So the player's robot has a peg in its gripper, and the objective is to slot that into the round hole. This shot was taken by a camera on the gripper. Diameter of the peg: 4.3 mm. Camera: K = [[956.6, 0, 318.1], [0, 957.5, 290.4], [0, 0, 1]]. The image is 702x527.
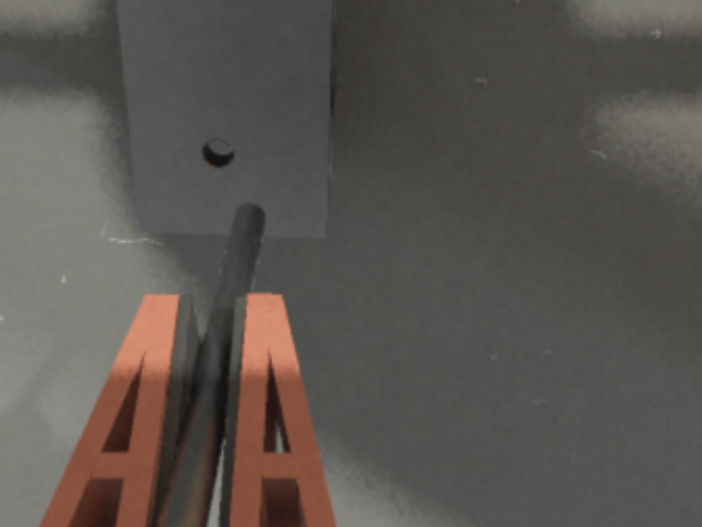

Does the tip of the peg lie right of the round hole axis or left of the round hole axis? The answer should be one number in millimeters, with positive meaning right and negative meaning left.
7.2
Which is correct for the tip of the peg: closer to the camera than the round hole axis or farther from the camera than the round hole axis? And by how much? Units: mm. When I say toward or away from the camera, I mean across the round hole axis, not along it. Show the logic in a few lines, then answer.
Tip at (249, 217), round hole at (217, 154)
Gap along the axis ≈ 36.4 mm
Pushed straight in, it lands at (273, 113)
Its miss has a component of 55.1 px closer to the camera
Scale that way ≈ 5.49 px/mm
Offset = 55.1 / 5.49 = 10.0 mm
=> 10.0 mm closer
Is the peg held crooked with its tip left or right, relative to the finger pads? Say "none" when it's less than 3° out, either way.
none
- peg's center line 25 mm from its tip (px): (225, 326)
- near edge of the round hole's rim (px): (221, 141)
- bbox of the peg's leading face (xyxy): [234, 203, 265, 231]
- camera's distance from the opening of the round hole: 16.5 cm
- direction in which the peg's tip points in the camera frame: [0.05, -0.55, 0.83]
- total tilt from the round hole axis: 1°
